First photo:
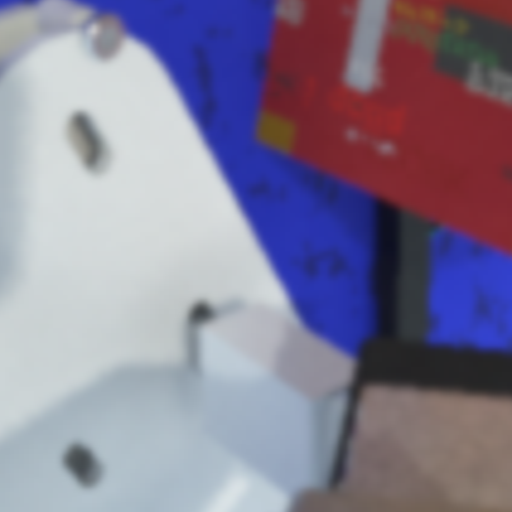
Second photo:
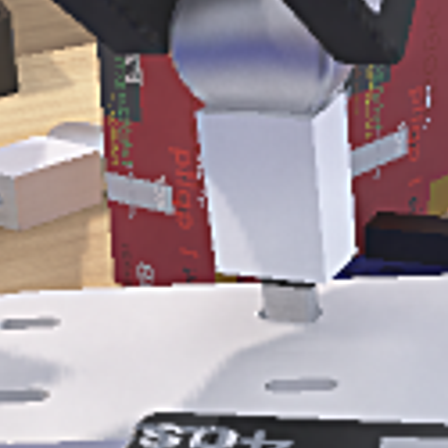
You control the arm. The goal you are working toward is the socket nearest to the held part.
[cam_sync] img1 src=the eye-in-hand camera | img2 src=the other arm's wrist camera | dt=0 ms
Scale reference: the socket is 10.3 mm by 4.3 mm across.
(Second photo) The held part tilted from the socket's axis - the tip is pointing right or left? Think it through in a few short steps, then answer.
Tip at [291, 316]
30 mm back along its center line: [271, 120]
If it were straight, that would be at [291, 112]
The difference has a component of 19.5 px left
At about 7.09 px/mm, that's 19.5 / 7.09 = 2.8 mm
Its tail end leans asin(2.8 / 30) = 5° that way, so its tip points right
Answer: right
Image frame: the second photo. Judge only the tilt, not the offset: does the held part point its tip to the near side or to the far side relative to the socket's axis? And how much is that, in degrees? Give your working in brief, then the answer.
If it were straight, the held part would be seen about 69° from end-on
It's seen about 64° from end-on
Its tail end leans 69 - 64 = 5° to the near side, so its tip points to the far side
Answer: 5° to the far side
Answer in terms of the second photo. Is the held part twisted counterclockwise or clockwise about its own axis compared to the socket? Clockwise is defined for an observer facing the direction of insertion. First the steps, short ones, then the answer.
Across its tip, its midline runs from [267, 313] to [316, 319]
Matched to the socket, that would run from [264, 320] to [319, 313]
So it's rolled about 30° clockwise
Answer: clockwise
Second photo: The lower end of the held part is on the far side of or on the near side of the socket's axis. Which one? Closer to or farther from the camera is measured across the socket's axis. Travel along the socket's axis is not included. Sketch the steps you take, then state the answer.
The second photo: tip at [291, 316], socket at [289, 313]
The first photo: tip at [195, 342], socket at [206, 324]
Let g be the gap along the axis, d the offset away from the second photo's camera, and s the offset to the right in the second photo
s ≈ 0.3 mm
In the second photo it looks -0.6 mm out along the axis: 0.93 g + 0.36 d = -0.6
In the first photo it looks 3.0 mm across the axis (down is positive): -0.93 d + 0.36 s = 3.0
Solving: g = 0.6 mm, d = -3.1 mm
Answer: near side
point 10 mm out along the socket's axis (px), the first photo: [253, 352]
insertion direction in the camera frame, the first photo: [-0.75, -0.41, 0.52]
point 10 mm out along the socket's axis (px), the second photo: [289, 249]
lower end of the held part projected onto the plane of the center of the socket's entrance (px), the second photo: [291, 320]
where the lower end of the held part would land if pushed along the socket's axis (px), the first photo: [192, 340]
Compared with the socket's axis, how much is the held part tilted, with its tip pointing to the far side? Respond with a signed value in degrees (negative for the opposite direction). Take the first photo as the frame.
7
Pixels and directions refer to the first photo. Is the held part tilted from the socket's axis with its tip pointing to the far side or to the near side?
far side
